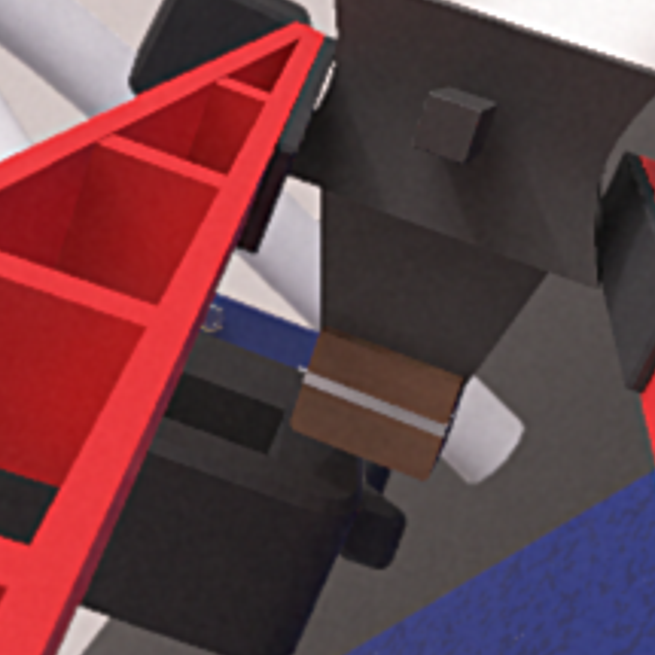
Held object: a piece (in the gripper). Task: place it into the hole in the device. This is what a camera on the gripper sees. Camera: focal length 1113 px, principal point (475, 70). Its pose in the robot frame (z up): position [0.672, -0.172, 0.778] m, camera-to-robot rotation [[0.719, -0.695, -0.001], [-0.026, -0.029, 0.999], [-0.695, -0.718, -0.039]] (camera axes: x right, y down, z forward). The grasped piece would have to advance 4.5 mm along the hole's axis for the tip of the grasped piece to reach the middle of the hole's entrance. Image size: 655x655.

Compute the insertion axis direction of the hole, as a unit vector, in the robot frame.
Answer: [-0.92, 0.05, -0.38]

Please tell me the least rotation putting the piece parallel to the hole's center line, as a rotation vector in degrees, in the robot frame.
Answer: [0, 6, 1]

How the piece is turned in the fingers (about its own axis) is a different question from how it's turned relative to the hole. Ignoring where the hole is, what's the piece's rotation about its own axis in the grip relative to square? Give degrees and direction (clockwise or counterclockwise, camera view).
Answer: 15° clockwise

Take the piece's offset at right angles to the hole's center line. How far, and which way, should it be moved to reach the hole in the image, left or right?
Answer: 17.6 mm left

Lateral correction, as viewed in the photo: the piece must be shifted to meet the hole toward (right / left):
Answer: Left

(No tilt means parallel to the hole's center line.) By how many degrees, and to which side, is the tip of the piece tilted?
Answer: 6° to the right

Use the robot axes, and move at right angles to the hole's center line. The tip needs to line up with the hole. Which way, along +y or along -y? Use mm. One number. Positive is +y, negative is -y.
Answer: 2.1

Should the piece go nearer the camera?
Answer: No

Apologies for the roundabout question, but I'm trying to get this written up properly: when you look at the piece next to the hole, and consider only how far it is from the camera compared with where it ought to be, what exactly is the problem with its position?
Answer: It's too close to the camera

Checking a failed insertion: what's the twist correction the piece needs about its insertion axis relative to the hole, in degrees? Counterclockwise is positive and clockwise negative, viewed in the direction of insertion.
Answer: 15°

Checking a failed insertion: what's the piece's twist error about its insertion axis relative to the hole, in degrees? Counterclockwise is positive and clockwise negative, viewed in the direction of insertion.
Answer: -15°

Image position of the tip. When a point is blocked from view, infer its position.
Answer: (369, 438)

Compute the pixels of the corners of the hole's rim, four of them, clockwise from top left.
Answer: (141, 355), (286, 410), (277, 459), (116, 399)

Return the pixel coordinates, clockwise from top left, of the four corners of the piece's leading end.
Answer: (319, 398), (441, 446), (423, 481), (292, 429)

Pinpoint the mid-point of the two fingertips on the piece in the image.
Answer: (467, 135)

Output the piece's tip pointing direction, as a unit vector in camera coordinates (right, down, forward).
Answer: [-0.31, 0.95, 0.09]

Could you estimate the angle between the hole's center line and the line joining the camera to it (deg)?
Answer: 66 deg

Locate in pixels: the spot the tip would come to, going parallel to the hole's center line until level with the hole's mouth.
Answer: (352, 475)

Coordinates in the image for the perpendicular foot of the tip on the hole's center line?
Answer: (222, 368)
